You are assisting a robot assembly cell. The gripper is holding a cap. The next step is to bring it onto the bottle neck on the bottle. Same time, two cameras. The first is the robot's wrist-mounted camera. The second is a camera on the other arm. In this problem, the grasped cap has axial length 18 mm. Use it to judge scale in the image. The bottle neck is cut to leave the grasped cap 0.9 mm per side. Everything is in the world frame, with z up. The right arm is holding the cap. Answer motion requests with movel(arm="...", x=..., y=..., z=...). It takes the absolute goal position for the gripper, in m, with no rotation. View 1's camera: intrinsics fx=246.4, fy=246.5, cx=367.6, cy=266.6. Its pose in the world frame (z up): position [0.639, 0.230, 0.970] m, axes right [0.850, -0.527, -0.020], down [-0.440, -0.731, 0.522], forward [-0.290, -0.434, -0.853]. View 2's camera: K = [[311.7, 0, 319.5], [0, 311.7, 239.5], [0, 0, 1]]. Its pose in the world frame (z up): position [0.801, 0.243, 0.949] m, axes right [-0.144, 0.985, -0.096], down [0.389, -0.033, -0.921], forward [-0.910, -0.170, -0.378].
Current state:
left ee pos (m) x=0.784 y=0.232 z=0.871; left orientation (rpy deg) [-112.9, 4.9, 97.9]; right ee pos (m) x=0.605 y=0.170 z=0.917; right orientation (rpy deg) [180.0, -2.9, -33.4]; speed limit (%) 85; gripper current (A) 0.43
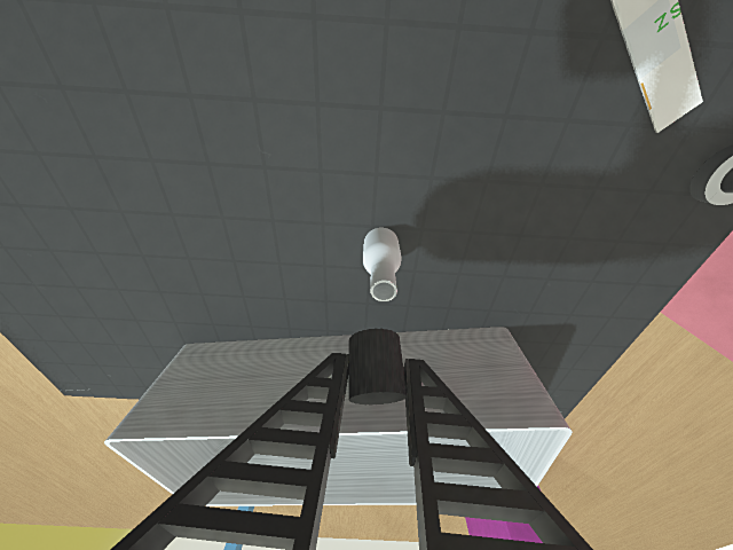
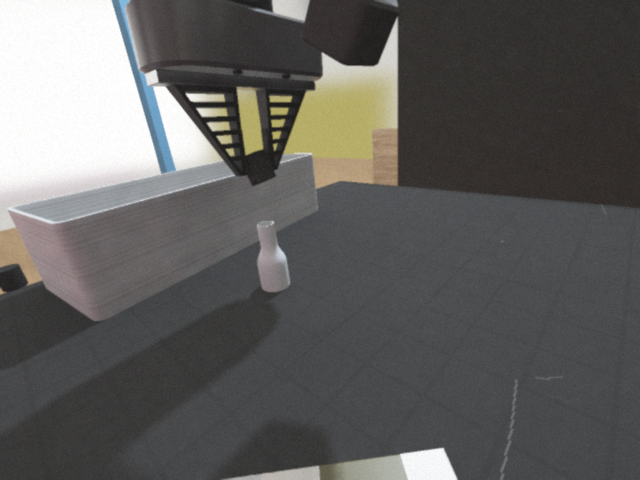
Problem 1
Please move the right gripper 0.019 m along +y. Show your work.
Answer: Now at x=0.605 y=0.170 z=0.917
Move by x=0.000 y=0.019 z=0.000
x: 0.605 + 0.000 = 0.605
y: 0.170 + 0.019 = 0.189
z: 0.917 + 0.000 = 0.917
=> movel(arm="right", x=0.605, y=0.189, z=0.917)
